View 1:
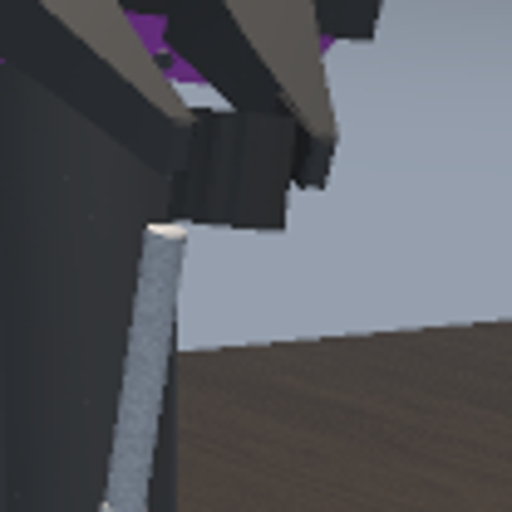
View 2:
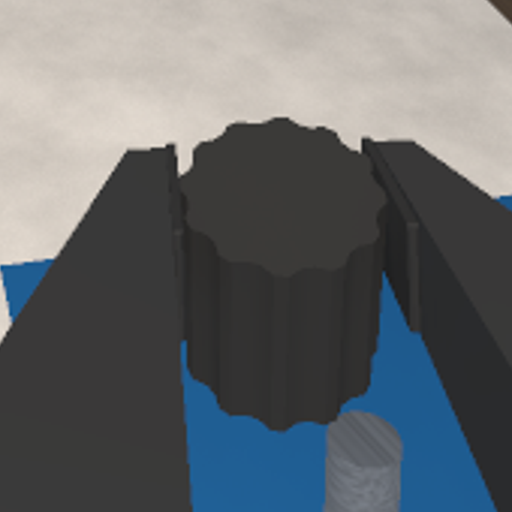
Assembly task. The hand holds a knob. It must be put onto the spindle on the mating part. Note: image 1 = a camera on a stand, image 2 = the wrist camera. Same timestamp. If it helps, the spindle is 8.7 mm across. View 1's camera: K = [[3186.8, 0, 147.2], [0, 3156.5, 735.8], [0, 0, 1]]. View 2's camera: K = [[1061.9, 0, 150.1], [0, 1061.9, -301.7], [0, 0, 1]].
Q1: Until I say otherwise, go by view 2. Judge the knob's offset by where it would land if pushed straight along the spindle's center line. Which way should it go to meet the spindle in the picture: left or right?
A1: Right
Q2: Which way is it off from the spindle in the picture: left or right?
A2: Left
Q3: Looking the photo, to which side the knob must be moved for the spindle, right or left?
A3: Right
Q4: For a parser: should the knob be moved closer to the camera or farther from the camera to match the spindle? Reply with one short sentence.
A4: It should be moved closer to the camera.
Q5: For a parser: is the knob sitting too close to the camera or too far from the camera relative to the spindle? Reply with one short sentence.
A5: It is too far from the camera.
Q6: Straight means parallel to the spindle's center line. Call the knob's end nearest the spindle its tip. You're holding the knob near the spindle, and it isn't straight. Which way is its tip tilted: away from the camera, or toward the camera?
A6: away
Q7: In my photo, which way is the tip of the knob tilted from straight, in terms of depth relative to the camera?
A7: Away from the camera
